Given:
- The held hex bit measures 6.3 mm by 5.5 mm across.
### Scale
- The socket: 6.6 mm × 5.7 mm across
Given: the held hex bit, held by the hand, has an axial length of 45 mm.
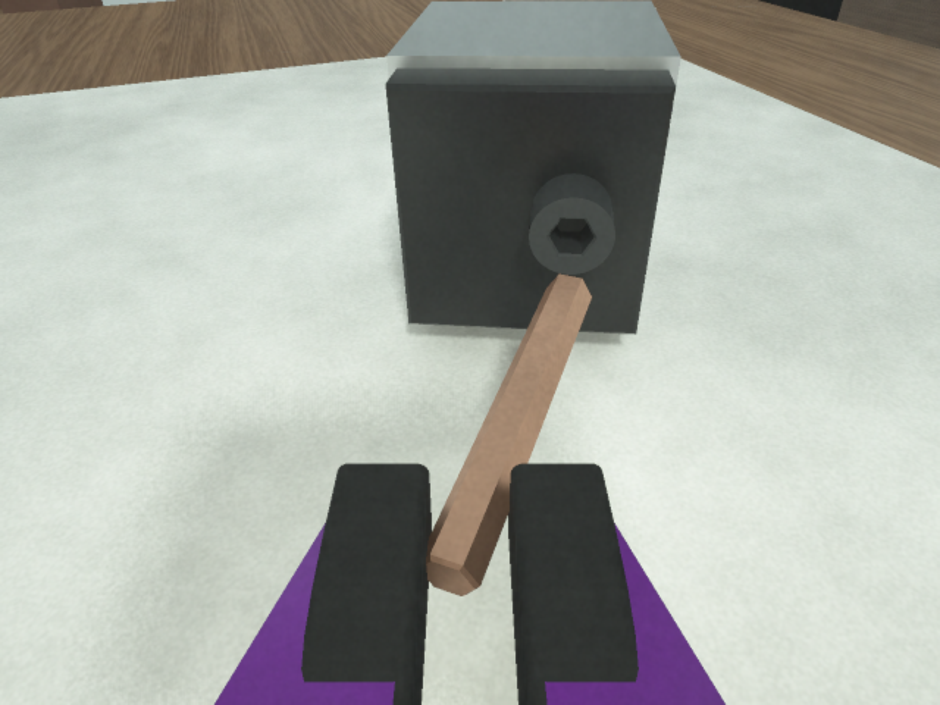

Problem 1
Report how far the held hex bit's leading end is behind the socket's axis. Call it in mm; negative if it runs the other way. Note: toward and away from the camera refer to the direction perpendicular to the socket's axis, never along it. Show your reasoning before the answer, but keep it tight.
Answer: Tip at [569, 290], socket at [571, 237]
Gap along the axis ≈ 10.5 mm
Pushed straight in, it lands at [569, 253]
Its miss has a component of 15.6 px away from the viewer
Scale that way ≈ 6.02 px/mm
Offset = 15.6 / 6.02 = 2.6 mm
=> +2.6
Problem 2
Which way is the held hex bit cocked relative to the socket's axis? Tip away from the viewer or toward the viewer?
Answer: Toward
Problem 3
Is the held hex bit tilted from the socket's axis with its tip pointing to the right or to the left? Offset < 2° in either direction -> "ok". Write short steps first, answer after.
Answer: Tip at [569, 290]
30 mm back along its center line: [499, 455]
If it were straight, that would be at [571, 449]
The difference has a component of 72.8 px to the left
At about 9.69 px/mm, that's 72.8 / 9.69 = 7.5 mm
Its rear end leans asin(7.5 / 30) = 14° that way, so its tip points to the right
=> Right
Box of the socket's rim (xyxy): [550, 219, 593, 255]
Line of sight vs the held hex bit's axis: 39°
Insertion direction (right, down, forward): [0.11, -0.61, 0.79]
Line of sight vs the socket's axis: 28°
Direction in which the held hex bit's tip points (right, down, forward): [0.35, -0.64, 0.68]
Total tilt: 15°
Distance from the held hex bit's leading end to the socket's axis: 2.6 mm
